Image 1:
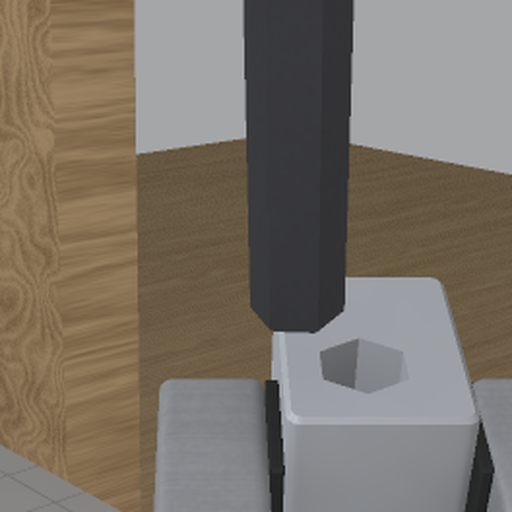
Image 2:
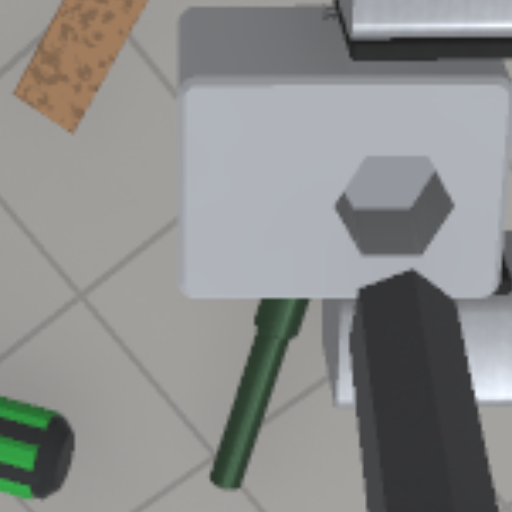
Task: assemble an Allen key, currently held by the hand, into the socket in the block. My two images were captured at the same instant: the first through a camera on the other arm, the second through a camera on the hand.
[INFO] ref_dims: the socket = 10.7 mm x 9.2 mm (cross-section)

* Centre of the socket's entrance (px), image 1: (363, 365)
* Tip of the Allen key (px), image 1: (297, 313)
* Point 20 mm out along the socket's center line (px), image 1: (379, 197)
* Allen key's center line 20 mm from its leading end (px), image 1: (297, 133)
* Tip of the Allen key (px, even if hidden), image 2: (401, 317)
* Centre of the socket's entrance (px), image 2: (394, 206)
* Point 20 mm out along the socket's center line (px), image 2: (414, 295)
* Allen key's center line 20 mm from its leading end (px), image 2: (418, 427)
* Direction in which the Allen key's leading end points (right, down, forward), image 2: [0.02, -0.59, 0.81]
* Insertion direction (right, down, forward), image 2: [0.01, -0.55, 0.83]
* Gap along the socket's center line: 7 mm
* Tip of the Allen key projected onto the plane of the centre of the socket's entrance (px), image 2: (395, 287)
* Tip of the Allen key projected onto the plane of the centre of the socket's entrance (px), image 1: (294, 367)
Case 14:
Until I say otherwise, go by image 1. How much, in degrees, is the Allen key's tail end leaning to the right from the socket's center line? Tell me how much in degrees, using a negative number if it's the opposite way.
-2
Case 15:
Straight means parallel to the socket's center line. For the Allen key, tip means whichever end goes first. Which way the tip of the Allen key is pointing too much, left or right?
It points too much to the right.
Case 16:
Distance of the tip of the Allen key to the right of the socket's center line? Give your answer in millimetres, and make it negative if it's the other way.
-7
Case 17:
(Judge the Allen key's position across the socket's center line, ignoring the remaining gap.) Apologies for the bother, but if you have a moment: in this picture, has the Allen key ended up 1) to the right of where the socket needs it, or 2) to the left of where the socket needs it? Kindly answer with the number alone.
2
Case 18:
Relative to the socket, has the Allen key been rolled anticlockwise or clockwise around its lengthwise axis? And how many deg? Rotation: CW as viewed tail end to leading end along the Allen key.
Anticlockwise, 22°
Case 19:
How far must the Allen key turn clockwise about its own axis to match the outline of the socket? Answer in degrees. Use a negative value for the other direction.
+22
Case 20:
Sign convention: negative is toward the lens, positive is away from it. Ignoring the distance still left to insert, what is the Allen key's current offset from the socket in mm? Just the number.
-1
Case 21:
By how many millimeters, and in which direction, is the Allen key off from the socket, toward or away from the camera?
1 mm toward the camera
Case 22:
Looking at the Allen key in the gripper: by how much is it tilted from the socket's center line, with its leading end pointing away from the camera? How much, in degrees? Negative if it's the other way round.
0
